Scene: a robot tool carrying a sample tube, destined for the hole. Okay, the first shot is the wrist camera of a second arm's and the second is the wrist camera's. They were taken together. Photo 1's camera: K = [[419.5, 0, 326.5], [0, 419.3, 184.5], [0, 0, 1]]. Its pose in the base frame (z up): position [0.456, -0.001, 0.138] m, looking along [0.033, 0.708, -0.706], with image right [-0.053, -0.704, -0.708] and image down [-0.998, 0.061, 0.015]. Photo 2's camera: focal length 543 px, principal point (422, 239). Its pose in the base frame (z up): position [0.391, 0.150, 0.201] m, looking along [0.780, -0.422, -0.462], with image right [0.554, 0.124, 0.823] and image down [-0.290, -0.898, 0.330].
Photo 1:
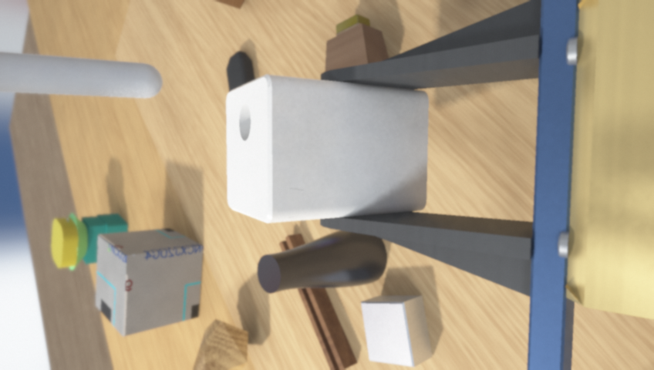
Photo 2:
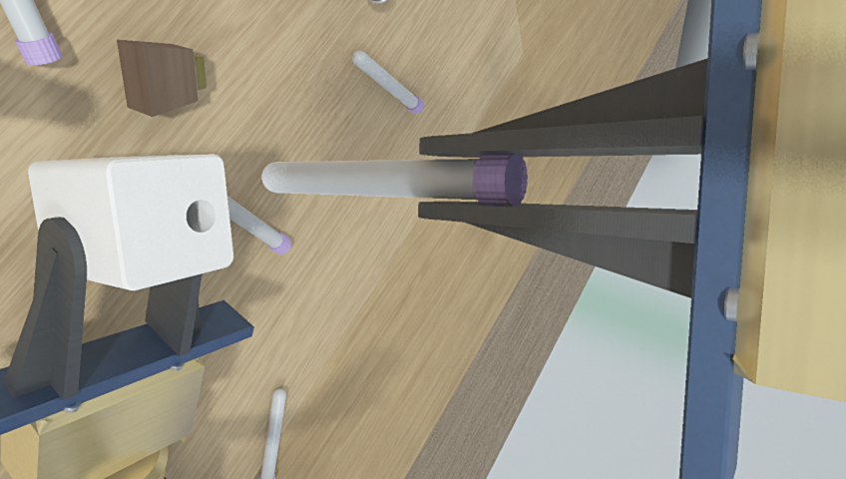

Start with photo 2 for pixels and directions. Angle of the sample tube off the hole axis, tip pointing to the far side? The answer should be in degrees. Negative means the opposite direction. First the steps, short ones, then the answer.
If it were straight, the sample tube would be seen about 40° from end-on
It's seen about 39° from end-on
Its back end leans 40 - 39 = 1° to the near side, so its tip points to the far side
Answer: 1
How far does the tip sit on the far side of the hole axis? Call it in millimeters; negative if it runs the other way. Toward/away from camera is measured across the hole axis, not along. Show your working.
Photo 2: tip at (268, 177), hole at (201, 216)
Photo 1: tip at (162, 81), hole at (244, 122)
Let g be the gap along the axis, d the offset away from photo 2's camera, and s the offset downward in photo 2
s ≈ -11.5 mm
In photo 2 it looks 15.9 mm out along the axis: 0.55 g + 0.83 d + 0.05 s = 15.9
In photo 1 it looks 20.0 mm out along the axis: 0.95 g - 0.02 d - 0.31 s = 20.0
Solving: g = 17.5 mm, d = 8.3 mm
Answer: 8.3
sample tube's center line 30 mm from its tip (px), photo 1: (10, 72)
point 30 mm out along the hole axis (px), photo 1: (107, 116)
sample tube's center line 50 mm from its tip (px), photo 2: (417, 178)
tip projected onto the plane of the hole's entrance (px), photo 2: (227, 176)
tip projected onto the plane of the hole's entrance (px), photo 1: (232, 87)
